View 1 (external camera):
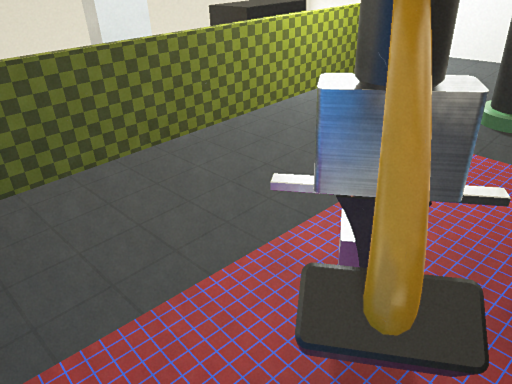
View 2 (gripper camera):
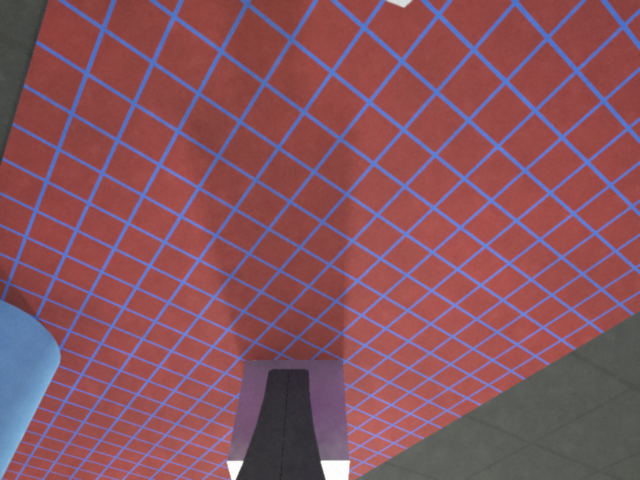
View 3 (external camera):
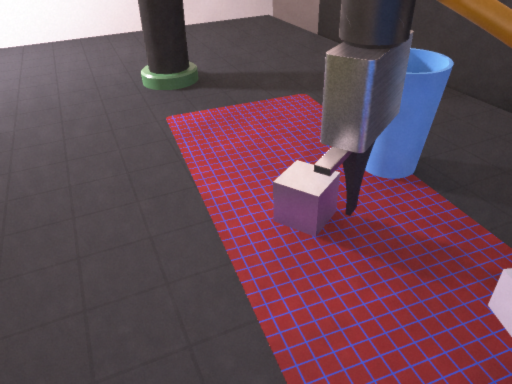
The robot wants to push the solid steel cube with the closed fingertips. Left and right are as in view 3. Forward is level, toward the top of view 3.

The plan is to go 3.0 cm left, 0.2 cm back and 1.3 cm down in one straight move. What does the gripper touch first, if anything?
The solid steel cube
